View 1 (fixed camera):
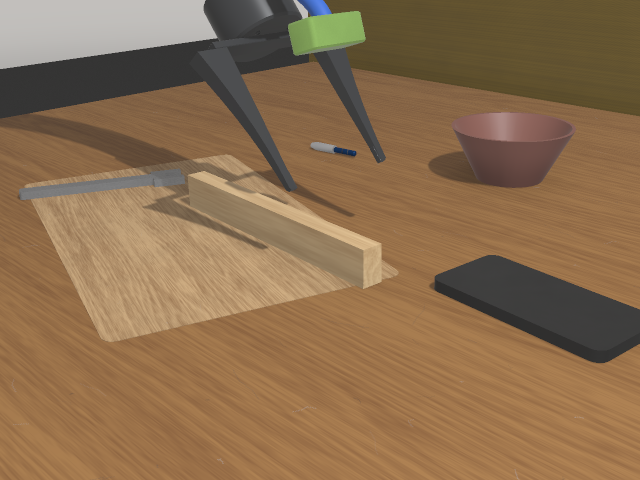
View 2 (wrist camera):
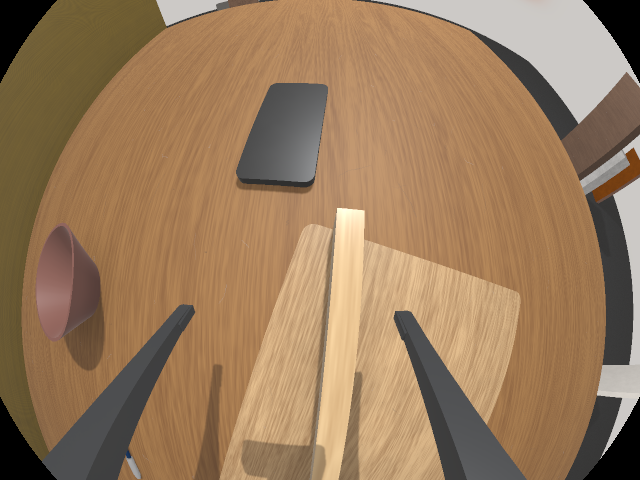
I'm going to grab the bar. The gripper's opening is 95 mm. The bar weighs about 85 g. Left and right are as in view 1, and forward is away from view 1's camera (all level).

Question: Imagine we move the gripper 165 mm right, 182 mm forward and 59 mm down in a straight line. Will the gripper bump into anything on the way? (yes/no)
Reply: yes
